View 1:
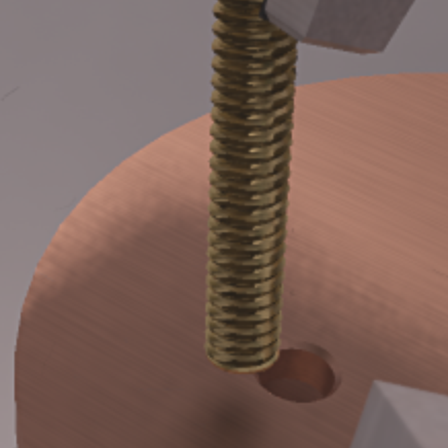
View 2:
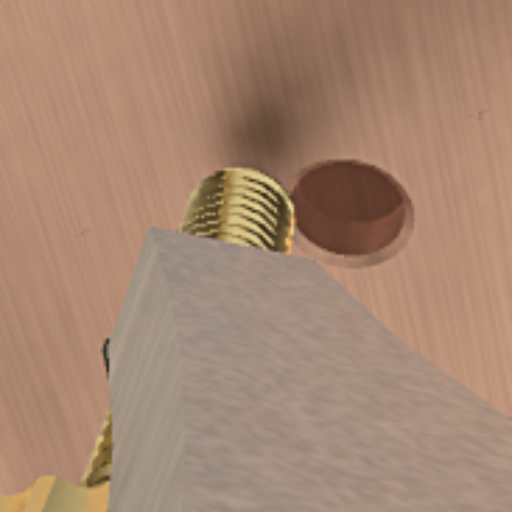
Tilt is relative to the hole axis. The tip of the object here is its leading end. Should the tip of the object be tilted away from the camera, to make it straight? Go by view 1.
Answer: Yes
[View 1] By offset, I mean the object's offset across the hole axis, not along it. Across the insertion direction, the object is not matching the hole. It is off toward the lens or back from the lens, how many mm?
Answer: Toward the lens, 4.2 mm.
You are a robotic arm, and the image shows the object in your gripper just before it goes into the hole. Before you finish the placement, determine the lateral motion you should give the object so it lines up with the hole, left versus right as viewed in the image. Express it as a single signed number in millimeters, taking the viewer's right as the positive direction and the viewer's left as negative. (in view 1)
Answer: +6.1 mm
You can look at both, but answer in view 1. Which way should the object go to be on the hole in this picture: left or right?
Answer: right
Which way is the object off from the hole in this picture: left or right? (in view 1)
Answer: left
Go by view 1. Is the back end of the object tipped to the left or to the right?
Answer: left
